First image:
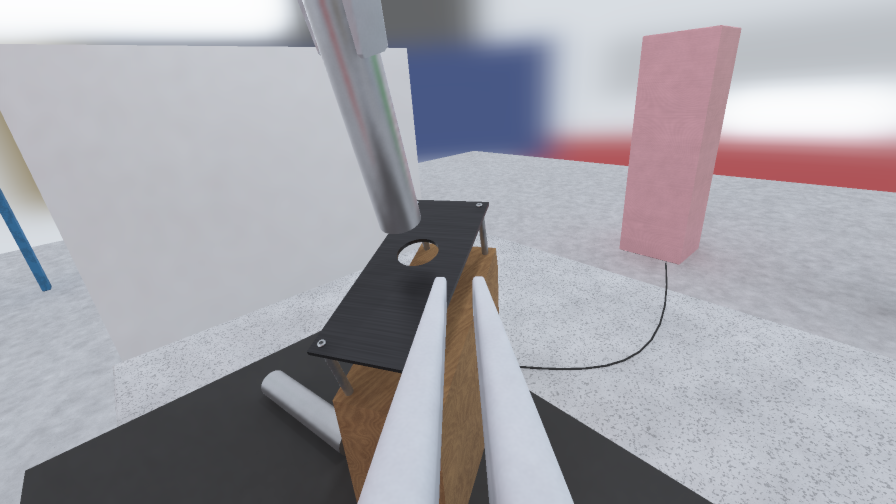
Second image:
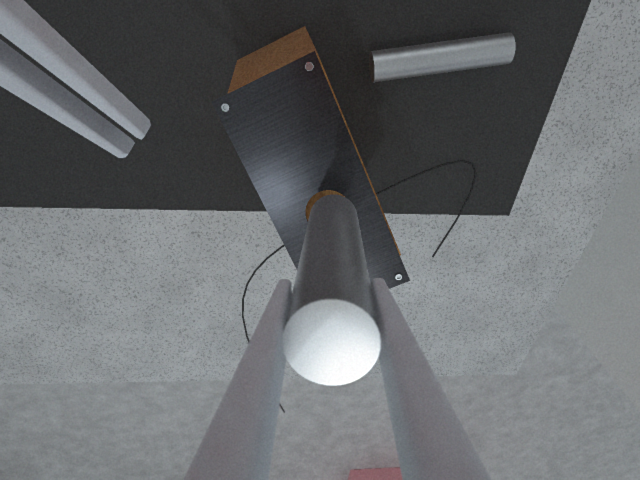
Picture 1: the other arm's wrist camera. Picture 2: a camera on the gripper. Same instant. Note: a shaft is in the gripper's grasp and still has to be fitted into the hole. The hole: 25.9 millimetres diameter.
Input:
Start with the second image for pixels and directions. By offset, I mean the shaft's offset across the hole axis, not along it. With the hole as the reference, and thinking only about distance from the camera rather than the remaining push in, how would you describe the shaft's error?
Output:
Closer to the camera than the target

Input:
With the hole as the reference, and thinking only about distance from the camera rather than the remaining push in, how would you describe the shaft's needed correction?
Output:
Further from the camera

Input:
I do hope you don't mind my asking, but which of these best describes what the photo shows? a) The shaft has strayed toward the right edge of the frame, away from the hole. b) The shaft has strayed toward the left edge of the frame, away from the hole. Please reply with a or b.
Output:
a

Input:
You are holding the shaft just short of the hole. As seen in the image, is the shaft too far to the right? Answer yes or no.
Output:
Yes

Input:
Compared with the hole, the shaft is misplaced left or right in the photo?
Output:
Right
